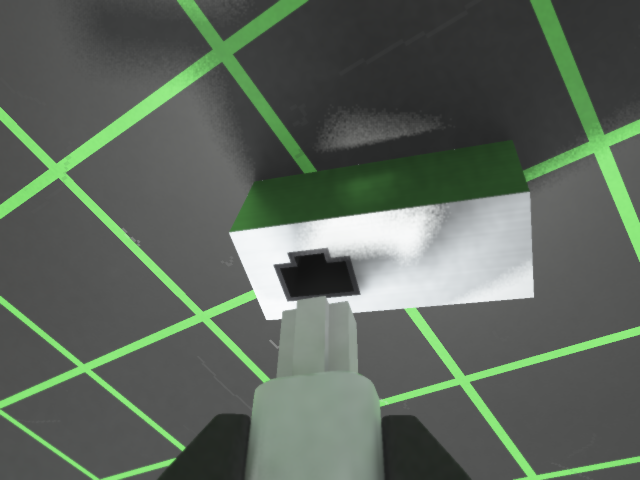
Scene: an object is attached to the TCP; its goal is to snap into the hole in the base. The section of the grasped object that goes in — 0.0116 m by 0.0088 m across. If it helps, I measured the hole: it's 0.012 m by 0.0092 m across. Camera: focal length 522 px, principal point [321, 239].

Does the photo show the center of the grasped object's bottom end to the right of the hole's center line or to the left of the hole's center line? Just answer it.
right
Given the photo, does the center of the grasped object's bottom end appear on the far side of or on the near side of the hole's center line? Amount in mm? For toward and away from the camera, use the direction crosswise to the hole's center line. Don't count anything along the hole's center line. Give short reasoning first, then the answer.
Tip at [319, 316], hole at [317, 279]
Gap along the axis ≈ 4.8 mm
Pushed straight in, it lands at [323, 297]
Its miss has a component of 15.9 px to the far side
Scale that way ≈ 4.12 px/mm
Offset = 15.9 / 4.12 = 3.9 mm
=> far side, 3.9 mm
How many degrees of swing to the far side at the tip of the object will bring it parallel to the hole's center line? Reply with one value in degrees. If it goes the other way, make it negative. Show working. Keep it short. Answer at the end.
Tip at [319, 316]
20 mm back along its center line: [316, 426]
If it were straight, that would be at [299, 413]
The difference has a component of 11.0 px to the far side
At about 4.04 px/mm, that's 11.0 / 4.04 = 2.7 mm
Its back end leans asin(2.7 / 20) = 8° that way, so its tip points to the near side
=> 8
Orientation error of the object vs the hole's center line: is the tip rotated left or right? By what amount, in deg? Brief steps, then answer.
Tip at [319, 316]
20 mm back along its center line: [316, 426]
If it were straight, that would be at [299, 413]
The difference has a component of 20.2 px right
At about 6.86 px/mm, that's 20.2 / 6.86 = 2.9 mm
Its back end leans asin(2.9 / 20) = 8° that way, so its tip points left
=> left, 8 degrees
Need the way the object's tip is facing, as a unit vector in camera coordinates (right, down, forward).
[0.02, -0.71, 0.70]
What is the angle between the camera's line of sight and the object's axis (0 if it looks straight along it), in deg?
54 degrees
